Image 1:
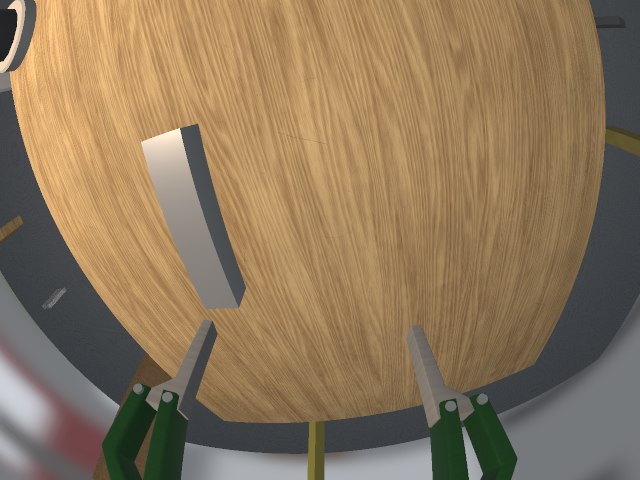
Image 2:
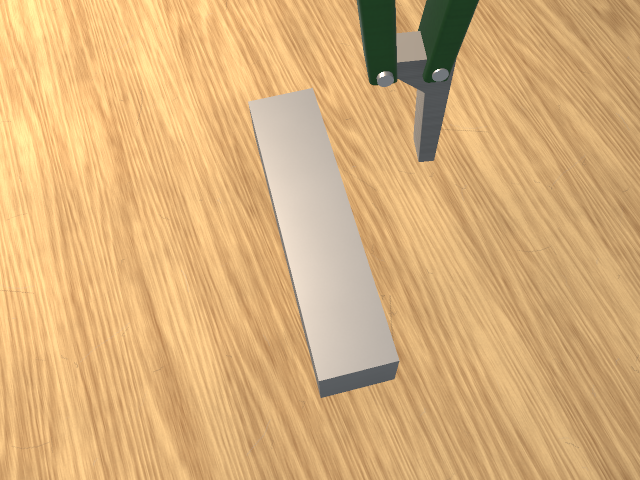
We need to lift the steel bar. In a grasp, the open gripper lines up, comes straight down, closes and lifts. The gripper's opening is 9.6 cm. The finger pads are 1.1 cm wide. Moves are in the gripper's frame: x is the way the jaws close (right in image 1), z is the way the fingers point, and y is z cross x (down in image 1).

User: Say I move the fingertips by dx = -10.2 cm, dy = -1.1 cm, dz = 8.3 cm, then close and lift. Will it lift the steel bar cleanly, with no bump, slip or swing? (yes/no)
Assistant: yes

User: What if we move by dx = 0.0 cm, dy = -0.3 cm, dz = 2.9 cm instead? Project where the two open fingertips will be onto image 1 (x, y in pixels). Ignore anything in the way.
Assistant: [229, 286] and [397, 289]

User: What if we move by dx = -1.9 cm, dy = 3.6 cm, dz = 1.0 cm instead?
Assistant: [207, 350] and [360, 358]

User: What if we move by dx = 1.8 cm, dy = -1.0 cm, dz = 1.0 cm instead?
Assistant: [251, 302] and [440, 302]

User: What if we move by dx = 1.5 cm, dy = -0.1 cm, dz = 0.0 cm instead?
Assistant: [242, 328] and [435, 328]

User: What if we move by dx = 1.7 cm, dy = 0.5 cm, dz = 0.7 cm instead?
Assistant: [251, 327] and [431, 326]

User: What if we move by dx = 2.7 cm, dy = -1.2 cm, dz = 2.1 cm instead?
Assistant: [271, 286] and [448, 286]

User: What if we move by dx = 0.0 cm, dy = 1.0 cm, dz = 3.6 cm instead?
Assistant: [236, 295] and [390, 298]

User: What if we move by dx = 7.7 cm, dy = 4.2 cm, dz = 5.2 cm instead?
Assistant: [352, 316] and [466, 310]
